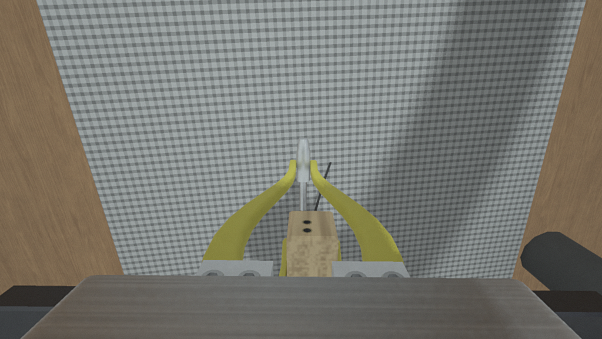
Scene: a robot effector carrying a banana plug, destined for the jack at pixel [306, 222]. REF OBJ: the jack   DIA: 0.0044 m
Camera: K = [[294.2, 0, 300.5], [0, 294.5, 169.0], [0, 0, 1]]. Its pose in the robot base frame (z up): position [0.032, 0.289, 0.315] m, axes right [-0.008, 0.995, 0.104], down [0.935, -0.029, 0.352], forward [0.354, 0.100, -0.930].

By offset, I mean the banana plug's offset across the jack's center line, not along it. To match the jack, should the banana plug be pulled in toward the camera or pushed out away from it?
Pushed out
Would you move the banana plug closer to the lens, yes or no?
No
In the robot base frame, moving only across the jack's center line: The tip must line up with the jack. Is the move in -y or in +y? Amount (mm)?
+y, 3.0 mm
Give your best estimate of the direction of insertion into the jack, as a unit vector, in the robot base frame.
[1.00, 0.00, 0.04]
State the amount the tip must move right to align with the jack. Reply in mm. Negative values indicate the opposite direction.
2.4
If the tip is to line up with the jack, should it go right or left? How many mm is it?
right, 2.4 mm
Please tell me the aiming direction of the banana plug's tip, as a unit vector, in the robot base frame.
[1.00, 0.00, 0.04]
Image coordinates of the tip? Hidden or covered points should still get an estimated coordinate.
(302, 210)
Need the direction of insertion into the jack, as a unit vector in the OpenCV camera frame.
[0.00, 0.95, 0.32]
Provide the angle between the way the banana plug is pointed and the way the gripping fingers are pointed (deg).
90°
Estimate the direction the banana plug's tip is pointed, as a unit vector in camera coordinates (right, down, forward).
[0.00, 0.95, 0.32]
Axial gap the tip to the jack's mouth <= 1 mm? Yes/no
no
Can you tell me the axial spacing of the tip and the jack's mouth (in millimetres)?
10.5 mm
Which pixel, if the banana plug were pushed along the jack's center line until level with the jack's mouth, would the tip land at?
(302, 226)
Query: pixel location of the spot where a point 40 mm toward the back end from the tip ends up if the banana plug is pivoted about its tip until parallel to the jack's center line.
(303, 140)
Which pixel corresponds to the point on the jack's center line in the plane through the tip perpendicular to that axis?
(307, 206)
